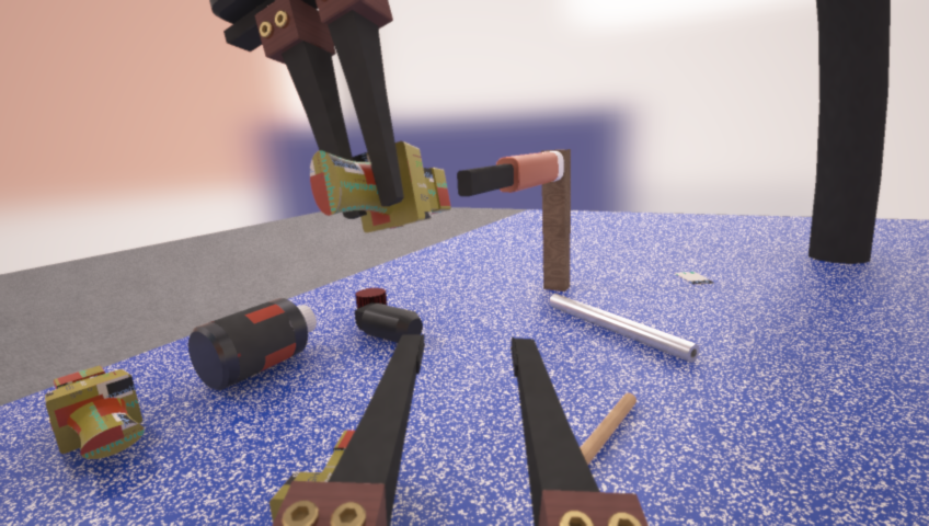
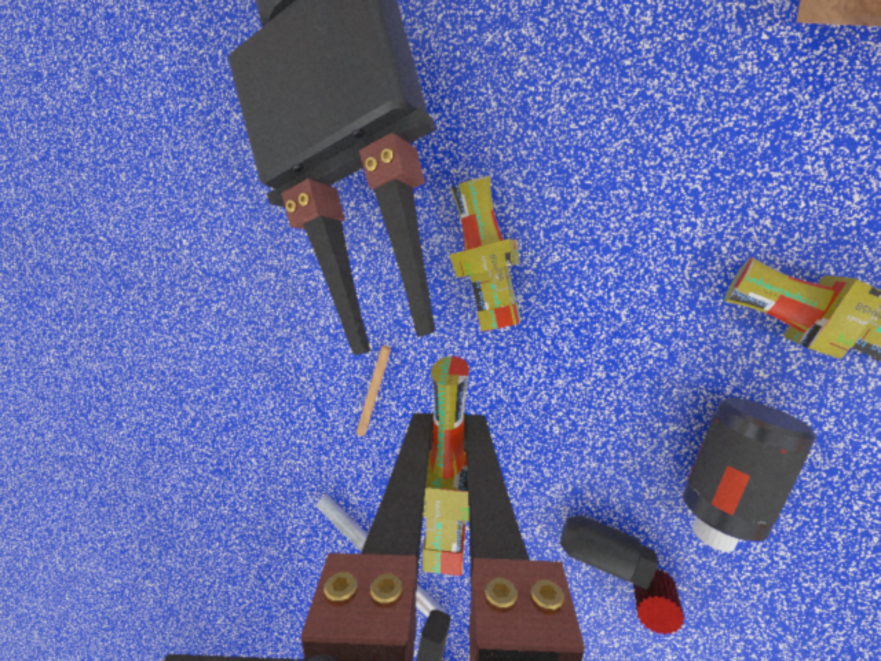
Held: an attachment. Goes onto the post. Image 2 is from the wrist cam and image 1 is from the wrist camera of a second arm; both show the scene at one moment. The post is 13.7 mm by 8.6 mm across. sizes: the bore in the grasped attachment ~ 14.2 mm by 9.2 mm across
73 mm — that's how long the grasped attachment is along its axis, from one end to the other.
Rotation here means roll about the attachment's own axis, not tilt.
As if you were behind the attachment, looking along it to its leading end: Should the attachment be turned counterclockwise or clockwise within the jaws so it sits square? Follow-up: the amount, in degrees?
5 degrees counterclockwise

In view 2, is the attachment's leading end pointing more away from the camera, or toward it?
away
